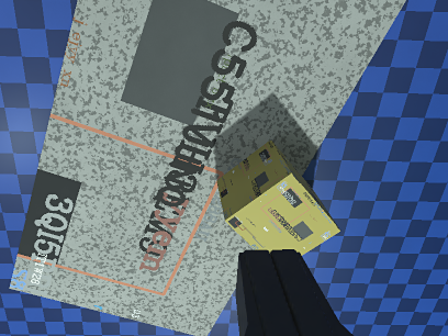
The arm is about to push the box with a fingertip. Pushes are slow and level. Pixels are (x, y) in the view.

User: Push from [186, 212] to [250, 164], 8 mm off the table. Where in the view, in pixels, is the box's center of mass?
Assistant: [273, 203]

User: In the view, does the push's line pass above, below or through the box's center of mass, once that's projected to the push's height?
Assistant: Above it

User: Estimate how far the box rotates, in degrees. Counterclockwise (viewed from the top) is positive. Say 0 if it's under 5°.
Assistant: -56
